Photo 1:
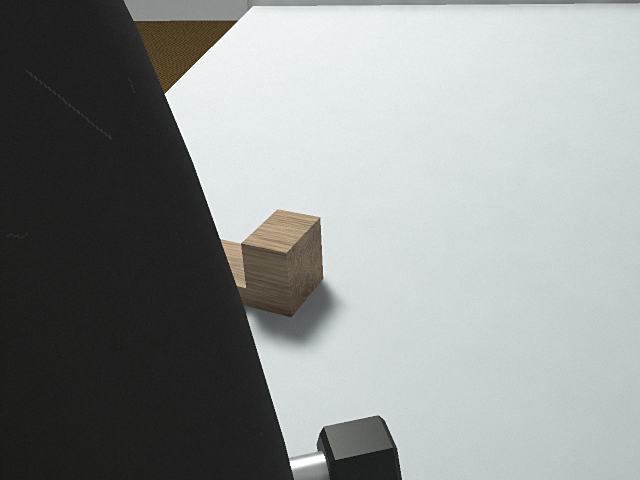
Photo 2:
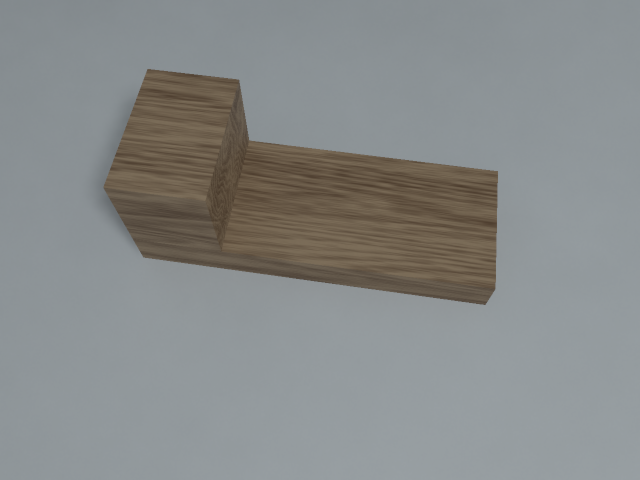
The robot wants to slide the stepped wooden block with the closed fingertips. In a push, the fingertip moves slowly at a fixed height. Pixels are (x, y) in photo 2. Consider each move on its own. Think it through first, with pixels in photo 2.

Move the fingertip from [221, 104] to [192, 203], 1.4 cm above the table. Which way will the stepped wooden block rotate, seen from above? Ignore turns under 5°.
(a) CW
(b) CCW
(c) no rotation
Center of mass: [273, 195]
Looking along the push, its line passes 3.6 cm right of the center of mass.
Pushing on the right turns it counterclockwise.
Answer: b

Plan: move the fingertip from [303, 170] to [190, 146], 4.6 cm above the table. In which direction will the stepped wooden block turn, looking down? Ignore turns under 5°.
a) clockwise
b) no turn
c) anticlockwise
Center of mass: [273, 195]
Looking along the push, its line passes 0.1 cm left of the center of mass.
That leaves almost no lever to turn it.
Answer: b
